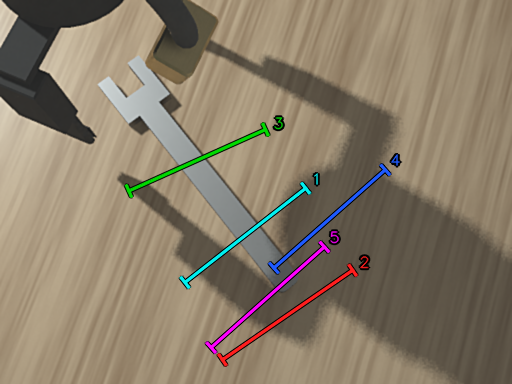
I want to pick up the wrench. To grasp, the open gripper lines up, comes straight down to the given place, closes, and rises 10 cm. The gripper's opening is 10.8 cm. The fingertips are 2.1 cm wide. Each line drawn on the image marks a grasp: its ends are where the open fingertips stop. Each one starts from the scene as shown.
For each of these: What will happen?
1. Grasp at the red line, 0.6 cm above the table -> The fingers miss it, and close on air.
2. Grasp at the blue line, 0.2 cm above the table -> A finger hits the wrench on the way in.
